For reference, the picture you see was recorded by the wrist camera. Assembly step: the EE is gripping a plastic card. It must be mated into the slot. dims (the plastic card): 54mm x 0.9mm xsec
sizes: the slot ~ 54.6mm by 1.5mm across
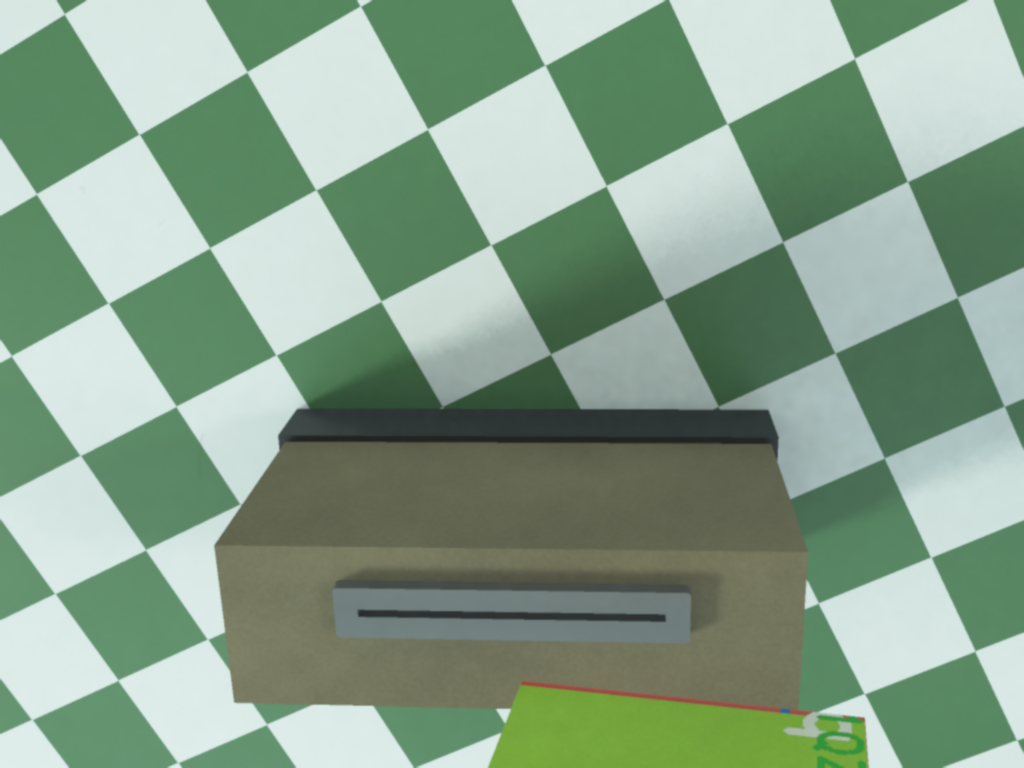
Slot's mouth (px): (510, 615)
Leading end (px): (687, 700)

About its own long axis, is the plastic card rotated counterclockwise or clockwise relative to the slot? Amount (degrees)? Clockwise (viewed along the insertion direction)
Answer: Counterclockwise, 1°
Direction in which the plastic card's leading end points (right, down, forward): [0.23, -0.33, 0.92]

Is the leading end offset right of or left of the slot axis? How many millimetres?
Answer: Right, 30 mm

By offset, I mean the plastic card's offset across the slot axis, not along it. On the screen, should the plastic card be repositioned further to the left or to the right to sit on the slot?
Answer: It should be repositioned further to the left.
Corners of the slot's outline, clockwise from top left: (361, 609), (661, 614), (661, 621), (362, 617)

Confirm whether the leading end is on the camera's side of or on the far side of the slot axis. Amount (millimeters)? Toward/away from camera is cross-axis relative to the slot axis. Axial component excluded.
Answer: Far side, 2 mm
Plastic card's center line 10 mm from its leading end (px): (681, 739)
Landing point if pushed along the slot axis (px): (680, 630)

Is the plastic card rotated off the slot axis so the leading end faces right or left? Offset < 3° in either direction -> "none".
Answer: Right

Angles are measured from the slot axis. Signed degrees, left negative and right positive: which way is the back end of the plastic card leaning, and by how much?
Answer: -9°
